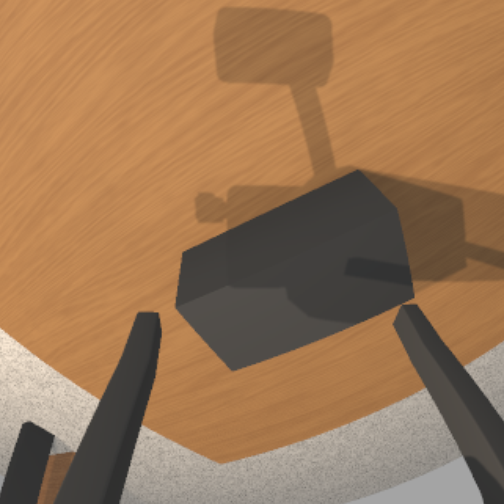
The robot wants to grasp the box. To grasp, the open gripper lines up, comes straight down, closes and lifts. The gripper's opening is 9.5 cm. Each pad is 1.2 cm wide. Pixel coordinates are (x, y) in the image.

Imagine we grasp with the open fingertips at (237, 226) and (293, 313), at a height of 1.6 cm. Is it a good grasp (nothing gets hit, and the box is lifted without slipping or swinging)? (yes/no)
yes
